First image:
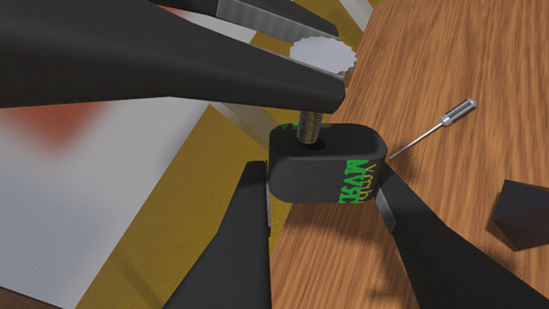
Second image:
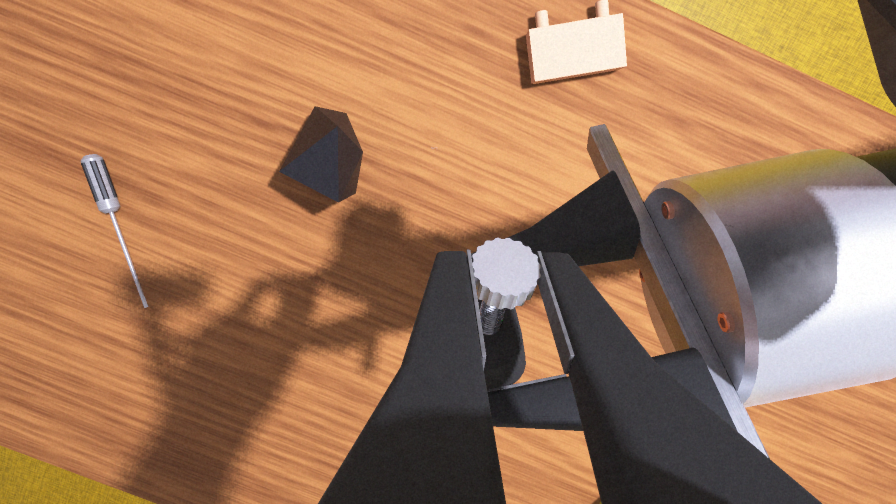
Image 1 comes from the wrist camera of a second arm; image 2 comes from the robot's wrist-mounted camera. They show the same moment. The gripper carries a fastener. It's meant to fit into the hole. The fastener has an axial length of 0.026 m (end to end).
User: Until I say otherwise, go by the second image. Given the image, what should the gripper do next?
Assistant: Tilt the fastener's tail end 15.4° to the left, pivoting on its leading end. Shift the fastener 0.20 cm further from the camera. Then slide it straight in.
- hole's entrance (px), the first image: (313, 143)
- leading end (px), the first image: (306, 136)
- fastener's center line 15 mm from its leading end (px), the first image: (315, 94)
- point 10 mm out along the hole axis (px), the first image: (317, 111)
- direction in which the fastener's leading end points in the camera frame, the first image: [-0.05, 0.64, 0.77]
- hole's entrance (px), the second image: (488, 320)
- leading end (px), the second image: (488, 324)
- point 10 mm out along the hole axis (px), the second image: (483, 302)
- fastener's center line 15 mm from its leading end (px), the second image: (497, 293)
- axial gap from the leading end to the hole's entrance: 0.20 cm
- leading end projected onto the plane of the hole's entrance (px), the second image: (488, 328)
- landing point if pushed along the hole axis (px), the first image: (306, 142)
